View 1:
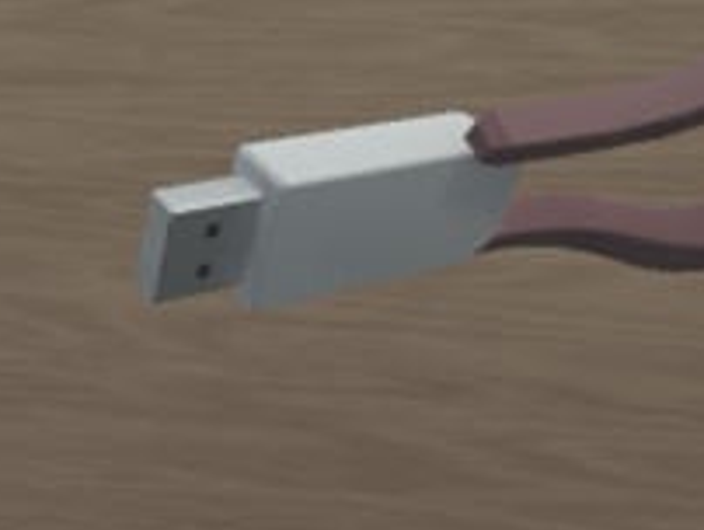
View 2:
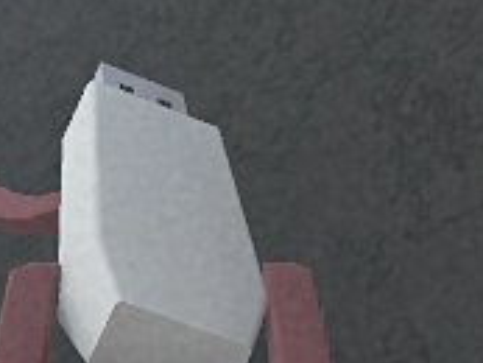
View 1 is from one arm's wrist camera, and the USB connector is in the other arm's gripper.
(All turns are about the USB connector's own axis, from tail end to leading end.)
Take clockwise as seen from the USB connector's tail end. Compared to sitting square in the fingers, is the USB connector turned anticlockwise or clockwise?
clockwise

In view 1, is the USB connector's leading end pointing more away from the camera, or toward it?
toward

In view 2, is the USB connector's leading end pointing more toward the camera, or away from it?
away
